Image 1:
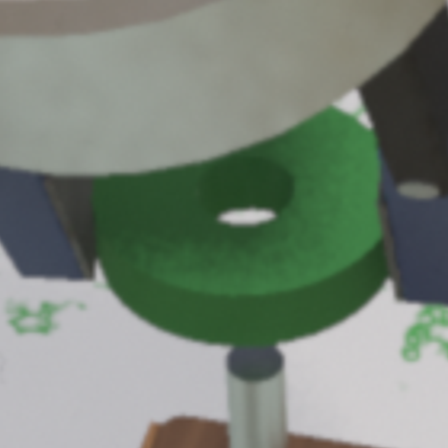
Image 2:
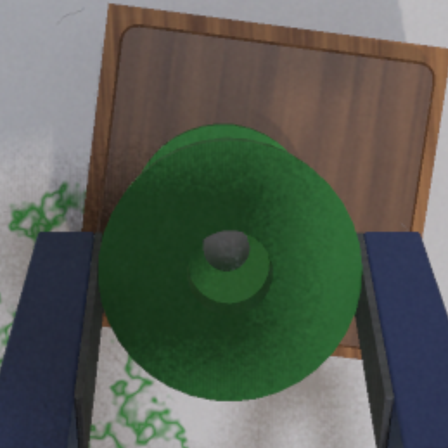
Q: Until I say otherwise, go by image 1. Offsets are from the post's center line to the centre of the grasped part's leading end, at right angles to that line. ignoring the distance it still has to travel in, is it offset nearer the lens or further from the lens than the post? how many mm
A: further from the lens, 0.7 mm
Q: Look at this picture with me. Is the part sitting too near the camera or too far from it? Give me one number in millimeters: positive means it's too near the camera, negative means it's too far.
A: -0.7 mm
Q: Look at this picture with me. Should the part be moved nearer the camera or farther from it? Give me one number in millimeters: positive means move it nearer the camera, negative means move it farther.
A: +0.7 mm
